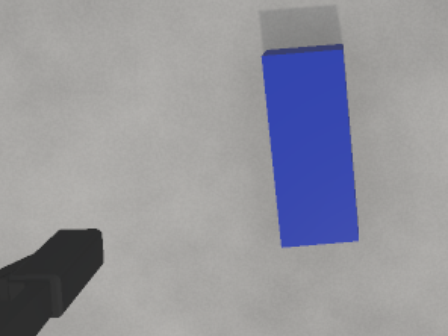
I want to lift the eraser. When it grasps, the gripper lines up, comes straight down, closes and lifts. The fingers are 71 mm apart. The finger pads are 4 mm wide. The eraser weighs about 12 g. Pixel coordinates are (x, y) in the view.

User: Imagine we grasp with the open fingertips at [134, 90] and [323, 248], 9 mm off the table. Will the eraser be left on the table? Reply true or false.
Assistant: true
